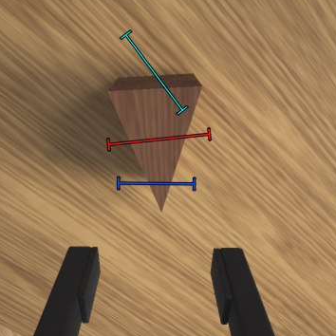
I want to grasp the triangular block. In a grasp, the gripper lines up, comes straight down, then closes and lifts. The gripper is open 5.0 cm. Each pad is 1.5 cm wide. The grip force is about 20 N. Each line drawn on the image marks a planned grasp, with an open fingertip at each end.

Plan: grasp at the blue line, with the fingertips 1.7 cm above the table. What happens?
It's held firmly, and lifts cleanly.
